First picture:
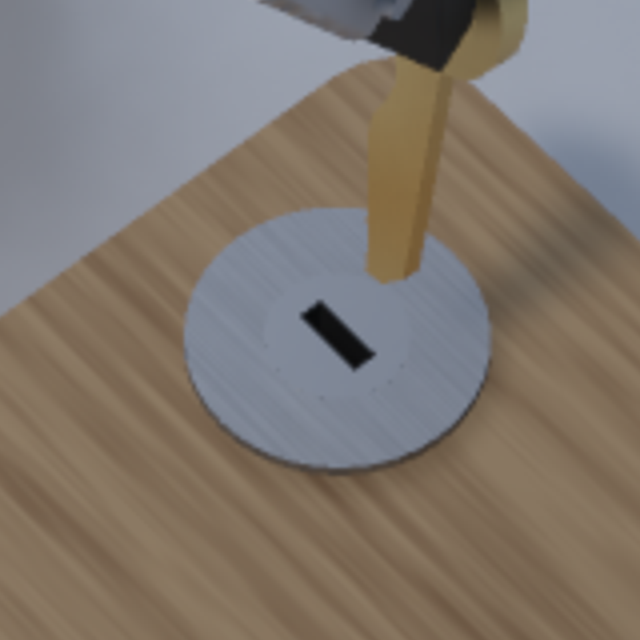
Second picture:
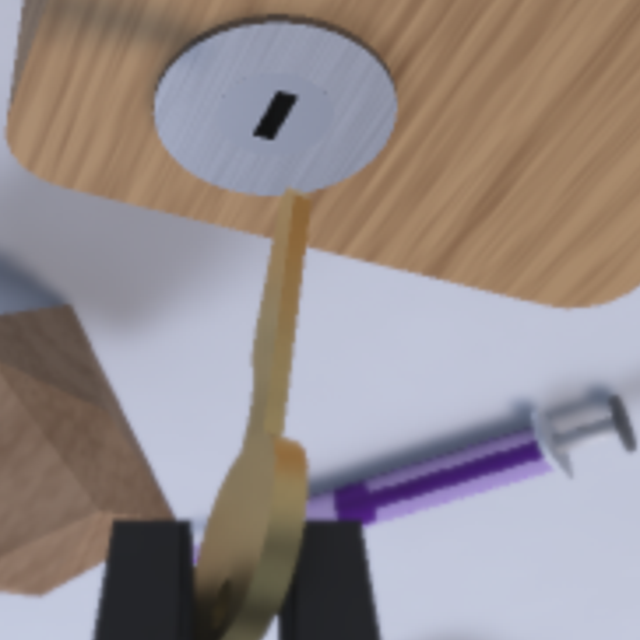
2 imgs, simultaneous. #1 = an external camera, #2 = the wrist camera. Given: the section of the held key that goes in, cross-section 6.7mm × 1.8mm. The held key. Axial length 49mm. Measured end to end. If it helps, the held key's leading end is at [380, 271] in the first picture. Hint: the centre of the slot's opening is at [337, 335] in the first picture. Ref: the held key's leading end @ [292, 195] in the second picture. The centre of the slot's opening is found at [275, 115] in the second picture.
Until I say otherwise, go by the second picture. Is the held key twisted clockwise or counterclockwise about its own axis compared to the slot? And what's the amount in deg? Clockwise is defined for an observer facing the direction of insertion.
0 degrees
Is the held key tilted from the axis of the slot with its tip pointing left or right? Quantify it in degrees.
7 degrees right
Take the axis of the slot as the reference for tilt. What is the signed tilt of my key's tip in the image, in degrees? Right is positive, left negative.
7°
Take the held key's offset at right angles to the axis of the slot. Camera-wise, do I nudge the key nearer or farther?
farther
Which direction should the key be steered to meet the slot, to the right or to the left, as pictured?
It should be steered to the left.
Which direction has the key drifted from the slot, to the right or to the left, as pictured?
It has drifted to the right.
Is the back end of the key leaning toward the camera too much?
Yes
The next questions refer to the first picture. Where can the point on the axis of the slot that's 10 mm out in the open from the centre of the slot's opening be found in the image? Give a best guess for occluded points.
[339, 273]
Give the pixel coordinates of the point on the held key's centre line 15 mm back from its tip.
[400, 159]
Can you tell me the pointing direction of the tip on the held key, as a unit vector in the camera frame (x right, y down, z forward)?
[-0.10, 0.63, 0.77]
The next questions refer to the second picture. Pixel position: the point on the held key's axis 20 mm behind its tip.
[271, 355]
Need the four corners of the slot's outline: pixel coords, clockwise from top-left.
[277, 89], [299, 95], [273, 140], [252, 134]
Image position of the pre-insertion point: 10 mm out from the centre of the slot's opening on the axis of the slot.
[276, 184]
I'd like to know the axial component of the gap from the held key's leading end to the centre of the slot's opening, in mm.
15
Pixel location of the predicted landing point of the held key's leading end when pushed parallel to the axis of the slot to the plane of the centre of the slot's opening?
[289, 85]
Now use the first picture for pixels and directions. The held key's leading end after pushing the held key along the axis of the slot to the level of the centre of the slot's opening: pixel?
[376, 368]
